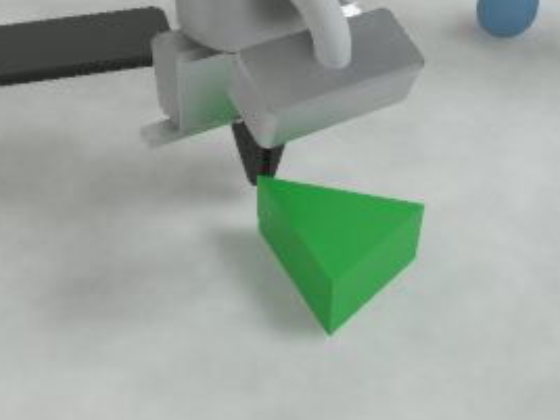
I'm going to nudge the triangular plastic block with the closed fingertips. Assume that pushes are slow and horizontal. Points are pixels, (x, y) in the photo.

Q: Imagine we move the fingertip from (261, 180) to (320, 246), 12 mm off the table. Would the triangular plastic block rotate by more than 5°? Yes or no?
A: Yes
